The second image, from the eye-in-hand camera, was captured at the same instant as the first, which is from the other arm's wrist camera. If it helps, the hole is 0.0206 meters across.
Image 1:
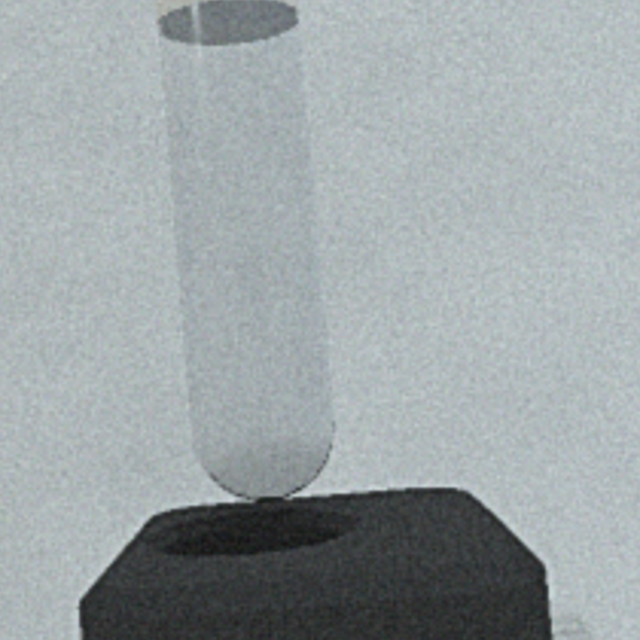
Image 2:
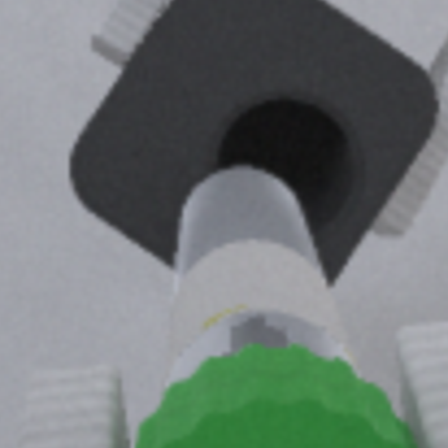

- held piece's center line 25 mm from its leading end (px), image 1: (251, 290)
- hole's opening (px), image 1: (251, 530)
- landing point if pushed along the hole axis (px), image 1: (270, 513)
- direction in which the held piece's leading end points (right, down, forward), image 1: [0.09, 1.00, -0.03]
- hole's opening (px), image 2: (285, 170)
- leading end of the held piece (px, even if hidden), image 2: (240, 219)
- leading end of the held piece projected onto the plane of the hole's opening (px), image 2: (240, 217)
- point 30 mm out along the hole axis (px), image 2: (298, 207)
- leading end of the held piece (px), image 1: (269, 498)
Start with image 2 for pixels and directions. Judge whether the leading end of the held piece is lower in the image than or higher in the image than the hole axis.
lower
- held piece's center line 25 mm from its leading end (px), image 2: (245, 256)
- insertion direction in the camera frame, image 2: [0.00, 0.07, 1.00]
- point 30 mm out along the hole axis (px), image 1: (228, 259)
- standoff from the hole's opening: 2 mm
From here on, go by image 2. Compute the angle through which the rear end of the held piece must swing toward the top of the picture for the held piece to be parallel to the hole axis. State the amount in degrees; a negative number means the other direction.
0.0
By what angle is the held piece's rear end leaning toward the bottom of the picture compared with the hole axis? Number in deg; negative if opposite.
0.0
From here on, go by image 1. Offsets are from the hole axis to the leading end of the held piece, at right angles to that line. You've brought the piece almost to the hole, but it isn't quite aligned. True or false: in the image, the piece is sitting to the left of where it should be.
False
